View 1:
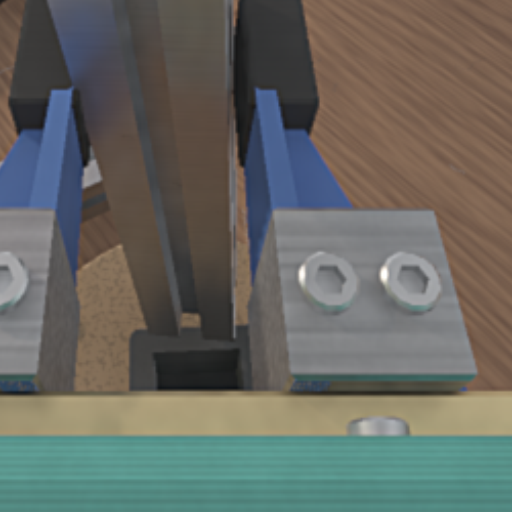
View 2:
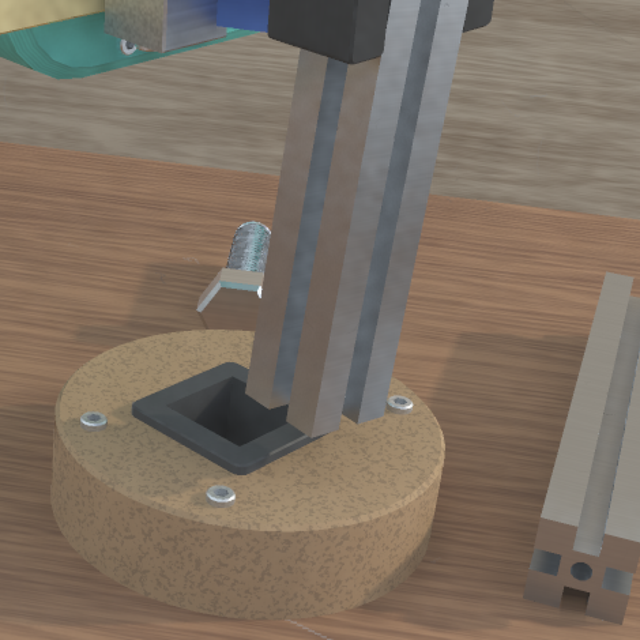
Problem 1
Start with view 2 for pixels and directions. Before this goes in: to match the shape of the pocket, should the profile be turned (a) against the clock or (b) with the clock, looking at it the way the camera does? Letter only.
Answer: a

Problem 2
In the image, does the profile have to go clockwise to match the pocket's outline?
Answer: No.

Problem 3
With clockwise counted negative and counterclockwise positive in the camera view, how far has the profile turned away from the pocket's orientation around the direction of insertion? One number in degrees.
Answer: -8°

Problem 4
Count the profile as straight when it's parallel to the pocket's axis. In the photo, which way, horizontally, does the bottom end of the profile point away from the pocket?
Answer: Left

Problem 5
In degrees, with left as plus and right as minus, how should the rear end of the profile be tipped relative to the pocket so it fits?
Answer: +2°

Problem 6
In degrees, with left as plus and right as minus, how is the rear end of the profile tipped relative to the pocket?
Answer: -2°

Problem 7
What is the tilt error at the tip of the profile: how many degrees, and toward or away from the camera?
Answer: 2° toward the camera

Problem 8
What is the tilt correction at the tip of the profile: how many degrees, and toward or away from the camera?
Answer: 2° away from the camera

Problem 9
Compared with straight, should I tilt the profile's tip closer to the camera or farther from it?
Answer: Farther from the camera.

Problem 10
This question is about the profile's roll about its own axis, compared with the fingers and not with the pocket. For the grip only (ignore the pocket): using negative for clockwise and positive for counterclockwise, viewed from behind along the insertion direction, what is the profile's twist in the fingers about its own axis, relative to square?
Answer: -6°

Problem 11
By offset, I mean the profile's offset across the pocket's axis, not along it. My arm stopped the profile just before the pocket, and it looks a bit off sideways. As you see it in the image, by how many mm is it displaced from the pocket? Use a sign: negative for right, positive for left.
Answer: -16.0 mm

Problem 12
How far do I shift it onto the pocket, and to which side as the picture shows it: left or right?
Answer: 16.0 mm to the left

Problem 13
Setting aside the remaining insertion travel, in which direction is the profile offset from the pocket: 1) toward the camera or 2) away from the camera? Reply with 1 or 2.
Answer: 1
